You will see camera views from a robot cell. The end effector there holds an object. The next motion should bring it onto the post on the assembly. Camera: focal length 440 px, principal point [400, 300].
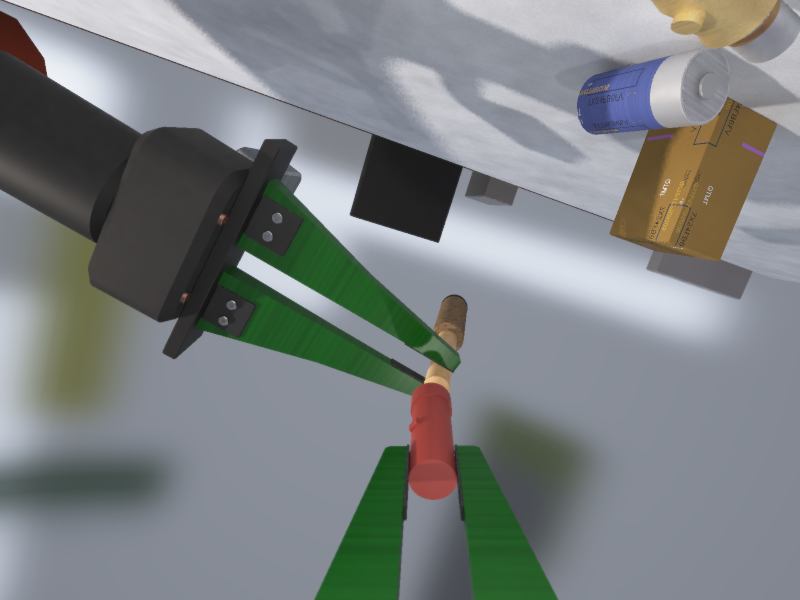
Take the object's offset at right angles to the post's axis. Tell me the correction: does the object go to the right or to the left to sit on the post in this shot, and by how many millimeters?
To the right, 1.0 millimeters
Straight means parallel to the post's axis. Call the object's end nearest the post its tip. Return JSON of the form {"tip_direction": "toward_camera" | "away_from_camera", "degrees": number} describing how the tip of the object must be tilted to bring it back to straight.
{"tip_direction": "away_from_camera", "degrees": 1.7}
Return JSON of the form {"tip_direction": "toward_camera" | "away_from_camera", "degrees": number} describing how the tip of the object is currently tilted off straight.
{"tip_direction": "toward_camera", "degrees": 1.7}
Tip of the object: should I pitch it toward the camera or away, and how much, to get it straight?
Away, 1.7°
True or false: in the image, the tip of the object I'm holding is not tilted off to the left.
False
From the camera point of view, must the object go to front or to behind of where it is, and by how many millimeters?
To behind, 1.9 mm
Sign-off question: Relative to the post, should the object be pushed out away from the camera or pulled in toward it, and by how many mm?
Out away from the camera, 1.9 mm
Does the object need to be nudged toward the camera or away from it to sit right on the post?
Away from it
